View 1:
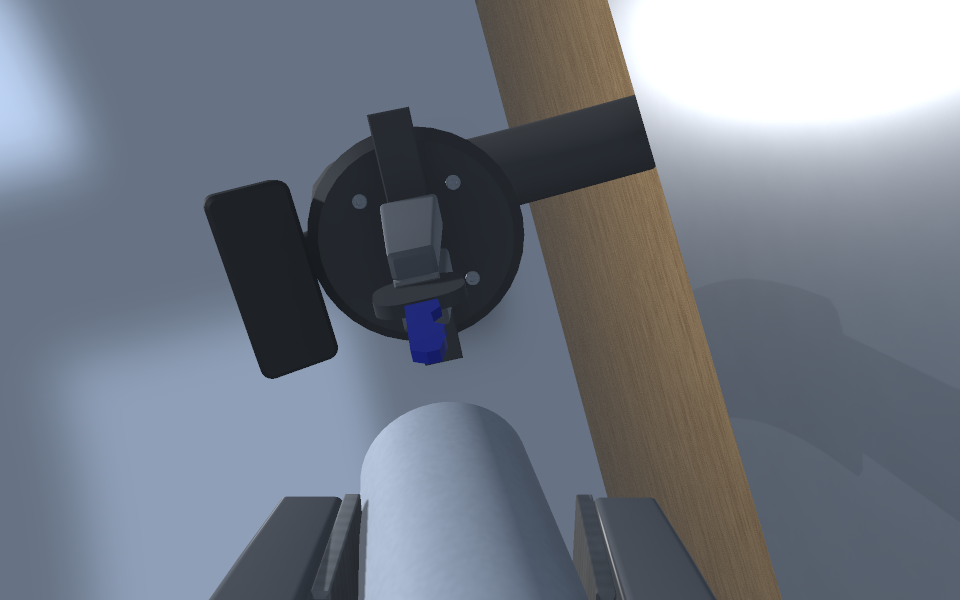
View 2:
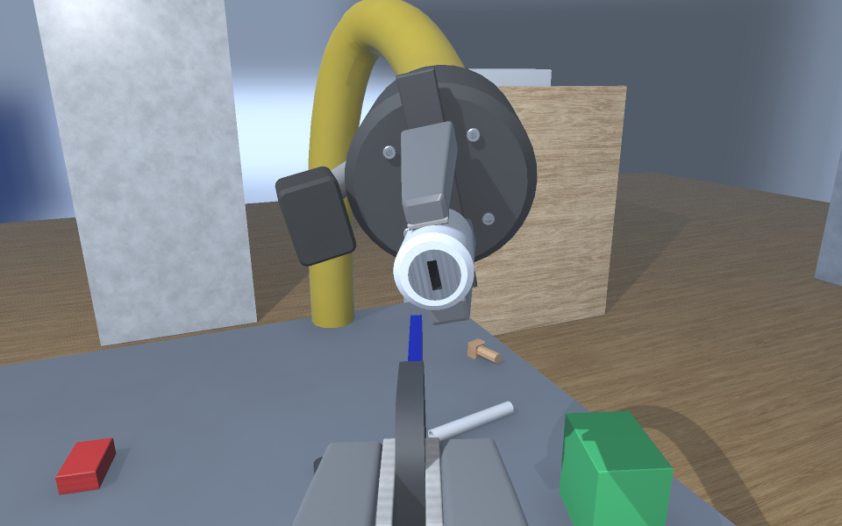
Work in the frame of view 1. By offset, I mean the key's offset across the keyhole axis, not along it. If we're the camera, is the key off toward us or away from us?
toward us
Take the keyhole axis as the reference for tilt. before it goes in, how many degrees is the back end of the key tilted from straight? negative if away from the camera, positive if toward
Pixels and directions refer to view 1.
-4.3°
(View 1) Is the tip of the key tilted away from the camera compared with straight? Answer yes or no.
no
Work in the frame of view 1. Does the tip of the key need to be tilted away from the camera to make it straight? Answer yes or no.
yes
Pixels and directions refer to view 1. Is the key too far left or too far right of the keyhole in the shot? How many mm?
Right, 1.7 mm
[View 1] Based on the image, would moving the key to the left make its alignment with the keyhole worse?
No
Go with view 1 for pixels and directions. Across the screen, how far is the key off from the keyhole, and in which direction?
1.7 mm to the right
